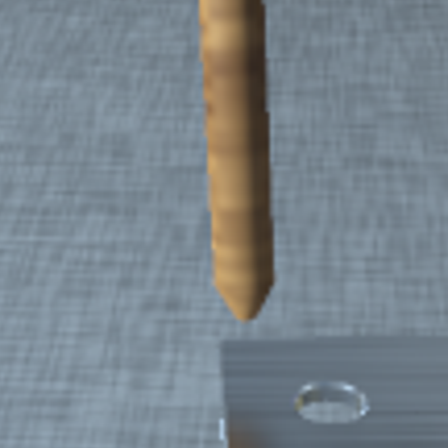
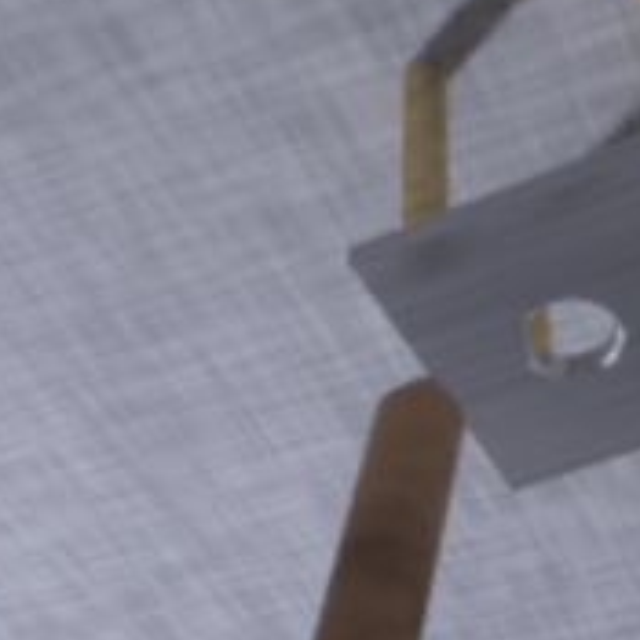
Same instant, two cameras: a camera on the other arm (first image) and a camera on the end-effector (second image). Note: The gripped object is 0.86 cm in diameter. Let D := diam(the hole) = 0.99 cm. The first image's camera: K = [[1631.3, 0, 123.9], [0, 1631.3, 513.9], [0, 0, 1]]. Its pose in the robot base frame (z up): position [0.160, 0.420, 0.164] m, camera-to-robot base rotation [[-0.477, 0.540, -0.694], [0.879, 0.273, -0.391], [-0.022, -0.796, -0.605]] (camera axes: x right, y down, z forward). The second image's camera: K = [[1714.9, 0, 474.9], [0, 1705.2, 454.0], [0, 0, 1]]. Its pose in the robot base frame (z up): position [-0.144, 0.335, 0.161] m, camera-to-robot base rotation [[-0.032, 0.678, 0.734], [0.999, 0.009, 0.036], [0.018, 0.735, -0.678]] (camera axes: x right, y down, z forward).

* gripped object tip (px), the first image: x=246, y=317
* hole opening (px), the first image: x=330, y=402
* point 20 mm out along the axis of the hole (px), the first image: x=338, y=279
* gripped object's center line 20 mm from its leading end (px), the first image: x=240, y=180
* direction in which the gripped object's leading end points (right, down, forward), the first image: [0.08, 0.90, 0.44]
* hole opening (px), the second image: x=569, y=340
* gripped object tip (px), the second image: x=427, y=388
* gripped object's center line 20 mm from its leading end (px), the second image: x=395, y=523
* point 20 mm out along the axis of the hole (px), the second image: x=581, y=487
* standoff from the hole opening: 9.2 mm
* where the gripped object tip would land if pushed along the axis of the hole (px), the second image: x=427, y=323
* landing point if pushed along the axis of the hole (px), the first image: x=245, y=371
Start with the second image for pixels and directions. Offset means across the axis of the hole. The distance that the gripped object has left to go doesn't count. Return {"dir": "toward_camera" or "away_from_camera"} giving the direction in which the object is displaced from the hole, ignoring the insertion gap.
{"dir": "toward_camera"}
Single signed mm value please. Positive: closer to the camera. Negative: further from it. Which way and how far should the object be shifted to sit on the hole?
-3.1
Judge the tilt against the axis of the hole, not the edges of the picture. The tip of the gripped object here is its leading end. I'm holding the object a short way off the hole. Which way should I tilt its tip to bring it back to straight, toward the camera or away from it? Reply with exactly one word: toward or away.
toward
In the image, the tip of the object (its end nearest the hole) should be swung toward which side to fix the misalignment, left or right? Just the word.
left
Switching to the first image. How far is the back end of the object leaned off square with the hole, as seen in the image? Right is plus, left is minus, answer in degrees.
-4°
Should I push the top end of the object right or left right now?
Right
